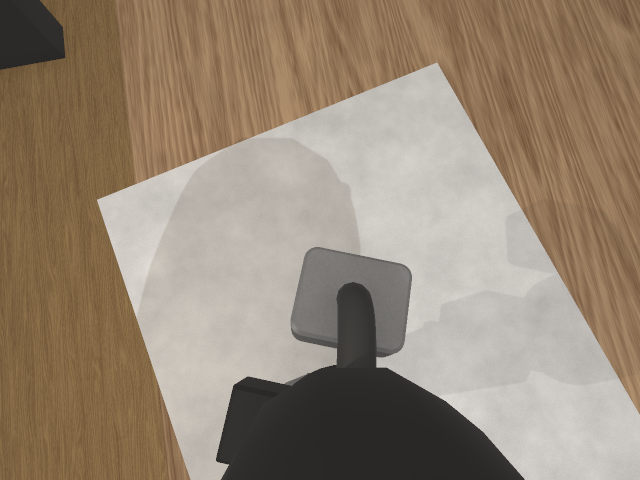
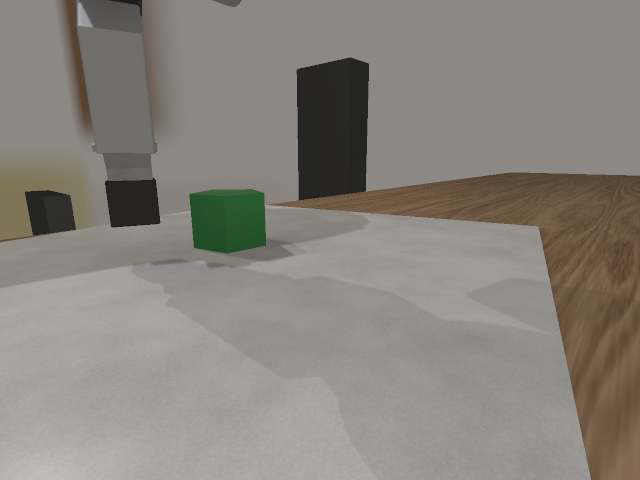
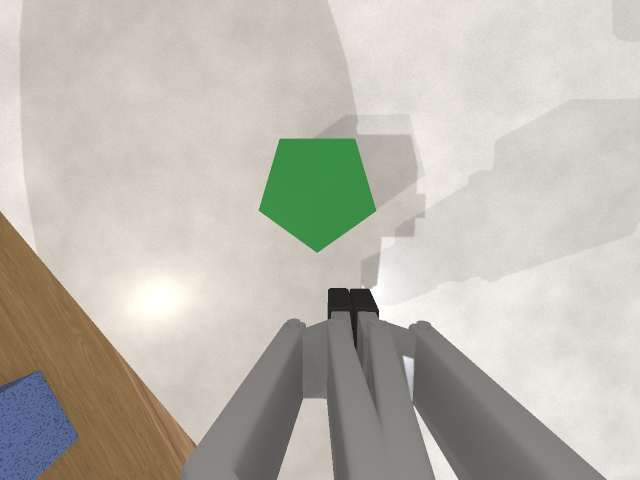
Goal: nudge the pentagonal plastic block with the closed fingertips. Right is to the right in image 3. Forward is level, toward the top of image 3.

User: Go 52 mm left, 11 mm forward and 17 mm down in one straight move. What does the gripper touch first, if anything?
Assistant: Nothing
